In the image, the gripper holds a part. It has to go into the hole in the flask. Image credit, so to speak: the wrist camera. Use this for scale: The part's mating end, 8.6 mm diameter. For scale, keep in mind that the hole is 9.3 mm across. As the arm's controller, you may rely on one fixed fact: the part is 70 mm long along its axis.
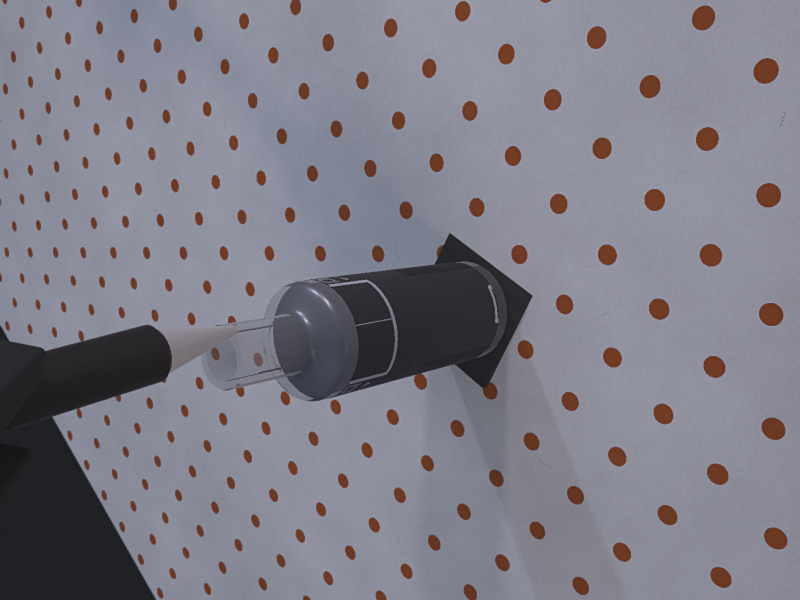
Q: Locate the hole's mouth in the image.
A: [221, 357]
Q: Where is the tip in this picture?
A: [234, 329]
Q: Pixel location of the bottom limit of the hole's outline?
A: [225, 381]
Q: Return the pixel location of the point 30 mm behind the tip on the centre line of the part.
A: [87, 372]
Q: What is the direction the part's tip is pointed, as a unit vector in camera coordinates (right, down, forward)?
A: [0.66, -0.21, 0.72]
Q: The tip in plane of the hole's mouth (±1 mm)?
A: yes
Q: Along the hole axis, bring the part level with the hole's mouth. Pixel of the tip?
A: [235, 329]
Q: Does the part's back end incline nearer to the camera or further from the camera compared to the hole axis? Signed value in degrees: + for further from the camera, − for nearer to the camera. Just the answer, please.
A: 3.8
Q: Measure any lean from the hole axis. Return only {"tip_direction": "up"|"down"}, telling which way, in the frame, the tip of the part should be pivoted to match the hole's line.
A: {"tip_direction": "down"}
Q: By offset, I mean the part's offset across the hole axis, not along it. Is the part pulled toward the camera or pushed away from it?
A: pulled
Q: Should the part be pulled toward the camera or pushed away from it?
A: pushed
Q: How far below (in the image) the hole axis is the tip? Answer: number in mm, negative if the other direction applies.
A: -4.8
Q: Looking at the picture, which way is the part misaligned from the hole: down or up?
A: Up
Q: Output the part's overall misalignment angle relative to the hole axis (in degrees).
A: 6.7°
